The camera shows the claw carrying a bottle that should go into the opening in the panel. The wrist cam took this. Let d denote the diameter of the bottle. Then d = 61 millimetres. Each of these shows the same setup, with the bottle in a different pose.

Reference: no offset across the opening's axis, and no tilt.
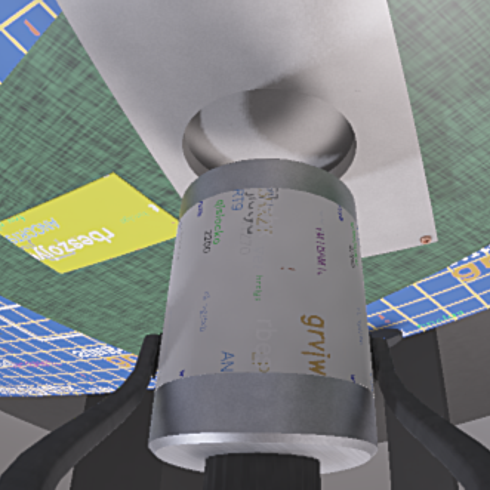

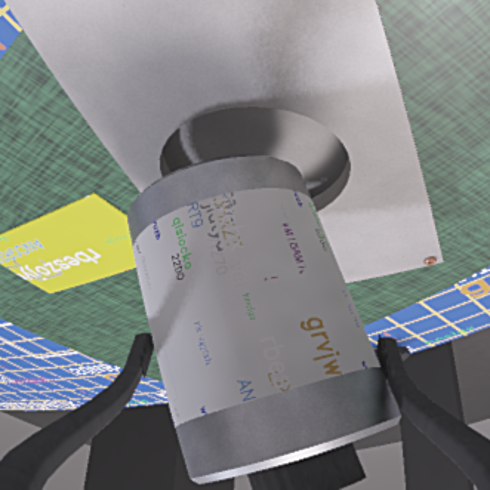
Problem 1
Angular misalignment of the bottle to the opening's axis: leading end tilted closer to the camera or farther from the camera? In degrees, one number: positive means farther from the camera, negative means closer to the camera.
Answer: -8.7

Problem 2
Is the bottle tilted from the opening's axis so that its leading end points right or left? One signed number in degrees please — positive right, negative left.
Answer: -18.8

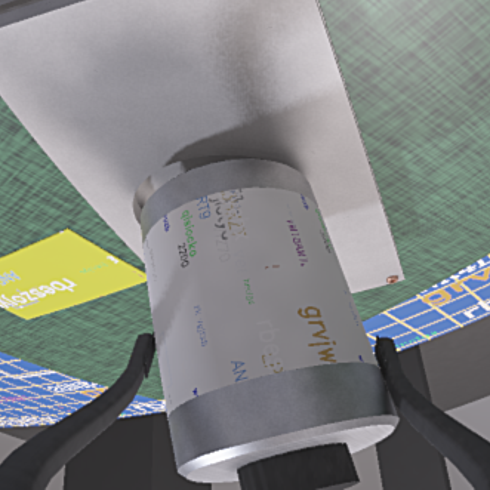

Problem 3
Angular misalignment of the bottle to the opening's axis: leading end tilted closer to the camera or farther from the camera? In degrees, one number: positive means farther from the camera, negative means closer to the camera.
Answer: -0.4

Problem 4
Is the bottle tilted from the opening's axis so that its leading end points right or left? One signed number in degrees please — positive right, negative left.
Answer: -9.4

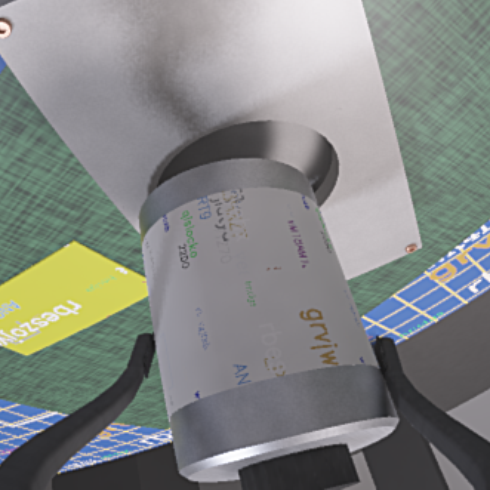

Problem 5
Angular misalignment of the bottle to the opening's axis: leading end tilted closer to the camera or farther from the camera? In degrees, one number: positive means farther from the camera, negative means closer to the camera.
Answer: -5.8

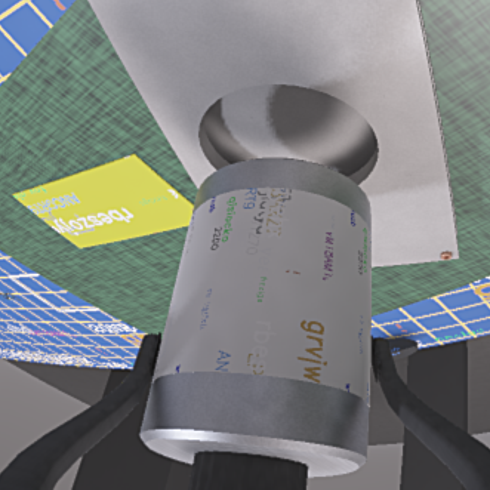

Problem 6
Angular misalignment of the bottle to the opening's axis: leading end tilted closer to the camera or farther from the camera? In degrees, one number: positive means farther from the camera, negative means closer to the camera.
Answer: 0.2

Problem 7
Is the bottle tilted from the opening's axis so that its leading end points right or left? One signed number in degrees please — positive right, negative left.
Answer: -2.8

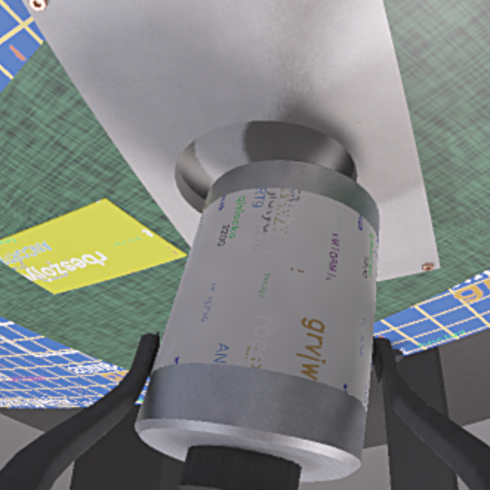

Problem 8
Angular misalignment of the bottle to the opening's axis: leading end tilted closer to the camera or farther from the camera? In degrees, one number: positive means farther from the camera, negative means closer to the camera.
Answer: 1.3

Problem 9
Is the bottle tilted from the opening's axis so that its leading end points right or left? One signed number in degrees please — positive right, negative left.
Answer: 8.6

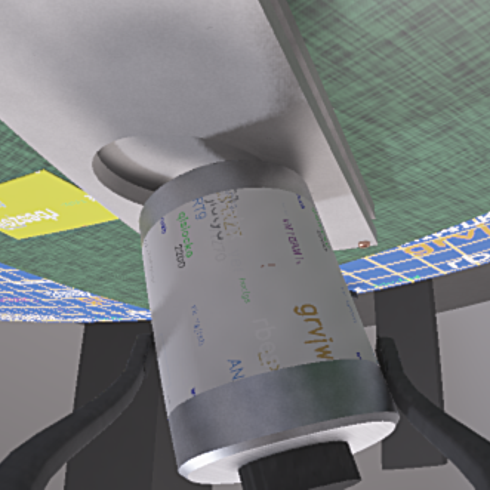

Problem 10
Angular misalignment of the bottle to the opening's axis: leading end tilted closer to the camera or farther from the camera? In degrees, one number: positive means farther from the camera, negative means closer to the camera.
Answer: 14.3

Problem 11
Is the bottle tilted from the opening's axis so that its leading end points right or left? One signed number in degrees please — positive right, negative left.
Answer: -13.3
